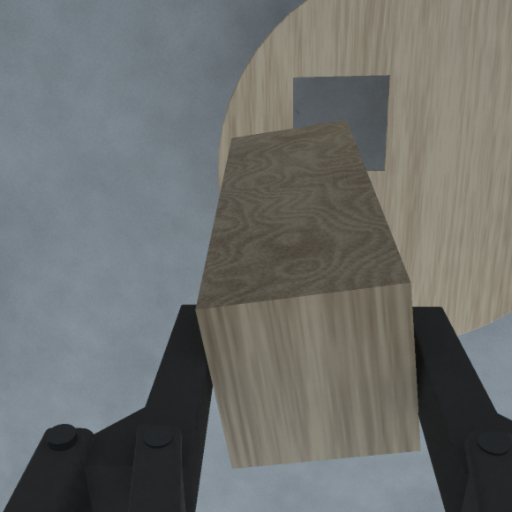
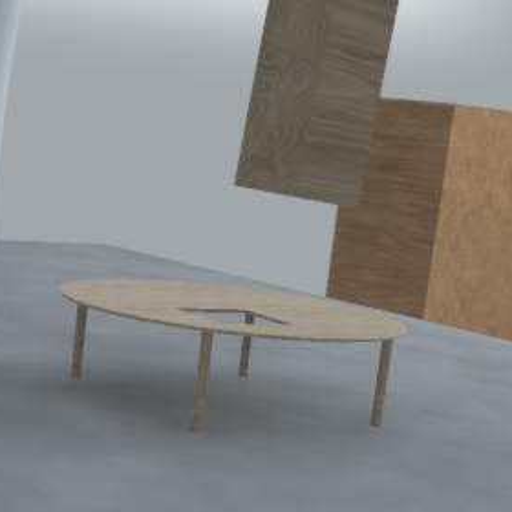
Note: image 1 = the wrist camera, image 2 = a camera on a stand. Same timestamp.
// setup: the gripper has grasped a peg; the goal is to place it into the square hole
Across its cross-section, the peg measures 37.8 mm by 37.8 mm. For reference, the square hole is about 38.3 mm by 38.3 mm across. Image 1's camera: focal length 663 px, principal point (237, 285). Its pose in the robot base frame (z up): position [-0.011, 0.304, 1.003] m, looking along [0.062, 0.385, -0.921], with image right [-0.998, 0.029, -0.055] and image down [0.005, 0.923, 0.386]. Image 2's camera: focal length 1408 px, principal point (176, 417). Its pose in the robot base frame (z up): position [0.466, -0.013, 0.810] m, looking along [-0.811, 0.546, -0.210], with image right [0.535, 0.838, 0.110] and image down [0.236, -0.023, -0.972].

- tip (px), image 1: (295, 183)
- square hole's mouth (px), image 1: (339, 125)
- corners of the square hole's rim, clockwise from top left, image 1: (293, 77), (390, 75), (384, 170), (292, 172)
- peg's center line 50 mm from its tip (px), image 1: (301, 243)
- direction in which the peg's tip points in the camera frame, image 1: [0.05, -0.47, 0.88]
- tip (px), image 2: (295, 196)
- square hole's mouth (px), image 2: (234, 316)
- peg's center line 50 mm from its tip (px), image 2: (318, 78)
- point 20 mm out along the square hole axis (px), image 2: (239, 271)
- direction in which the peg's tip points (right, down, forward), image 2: [-0.18, 0.97, 0.16]
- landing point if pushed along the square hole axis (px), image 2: (279, 324)
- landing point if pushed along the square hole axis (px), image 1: (292, 151)

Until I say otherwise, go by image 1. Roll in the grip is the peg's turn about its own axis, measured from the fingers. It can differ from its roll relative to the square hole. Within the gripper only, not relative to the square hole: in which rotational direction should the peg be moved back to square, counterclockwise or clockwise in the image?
Clockwise

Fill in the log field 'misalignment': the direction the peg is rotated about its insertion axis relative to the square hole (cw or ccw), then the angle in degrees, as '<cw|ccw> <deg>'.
ccw 8

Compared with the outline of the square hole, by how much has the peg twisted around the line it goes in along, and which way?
Anticlockwise, 8°.

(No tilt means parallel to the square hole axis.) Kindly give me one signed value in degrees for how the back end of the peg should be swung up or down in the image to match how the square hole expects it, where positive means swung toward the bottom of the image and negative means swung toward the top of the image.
-5°

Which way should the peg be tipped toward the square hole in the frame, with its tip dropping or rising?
dropping

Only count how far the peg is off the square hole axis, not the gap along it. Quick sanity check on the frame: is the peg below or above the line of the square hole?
Below

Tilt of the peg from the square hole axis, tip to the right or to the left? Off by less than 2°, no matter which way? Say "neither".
neither
